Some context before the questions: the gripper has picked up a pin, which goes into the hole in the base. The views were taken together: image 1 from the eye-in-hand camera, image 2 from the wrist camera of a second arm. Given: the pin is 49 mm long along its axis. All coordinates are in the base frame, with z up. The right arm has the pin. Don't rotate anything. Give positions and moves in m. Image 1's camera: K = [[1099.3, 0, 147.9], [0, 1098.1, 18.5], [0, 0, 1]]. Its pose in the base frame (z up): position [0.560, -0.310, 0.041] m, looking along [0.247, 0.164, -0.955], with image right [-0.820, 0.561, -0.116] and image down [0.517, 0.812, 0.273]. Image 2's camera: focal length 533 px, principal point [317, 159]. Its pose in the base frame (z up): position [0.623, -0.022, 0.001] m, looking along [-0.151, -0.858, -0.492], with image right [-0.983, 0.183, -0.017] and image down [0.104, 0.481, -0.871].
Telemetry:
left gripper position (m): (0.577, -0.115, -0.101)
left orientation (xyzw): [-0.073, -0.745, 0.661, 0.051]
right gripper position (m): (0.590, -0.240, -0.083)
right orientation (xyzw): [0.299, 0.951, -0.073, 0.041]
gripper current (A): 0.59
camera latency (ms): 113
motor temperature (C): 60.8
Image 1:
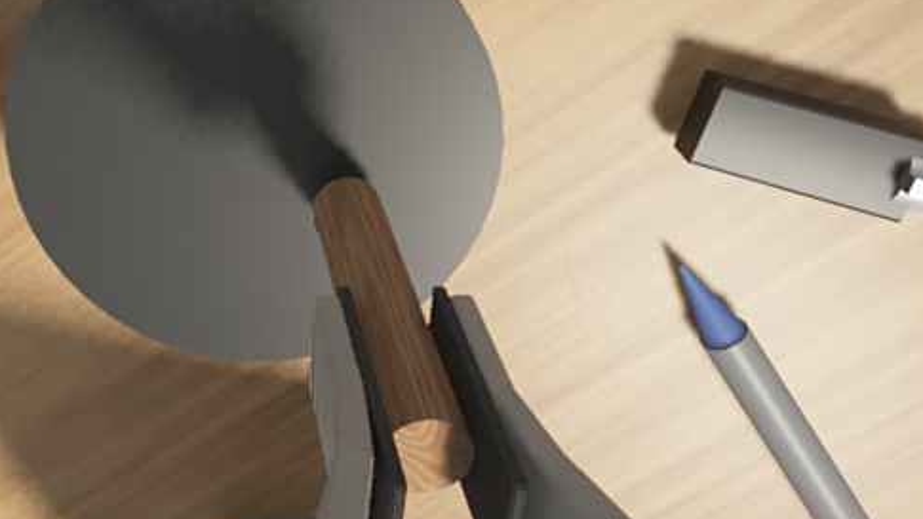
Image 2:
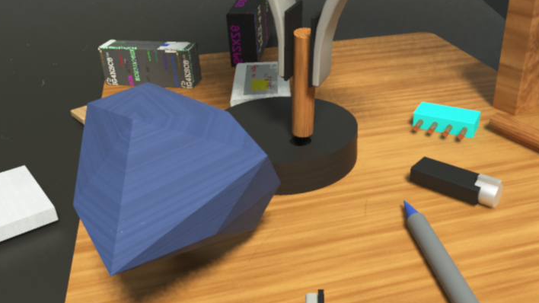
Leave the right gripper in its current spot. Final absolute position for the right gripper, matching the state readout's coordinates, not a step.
(0.590, -0.240, -0.083)
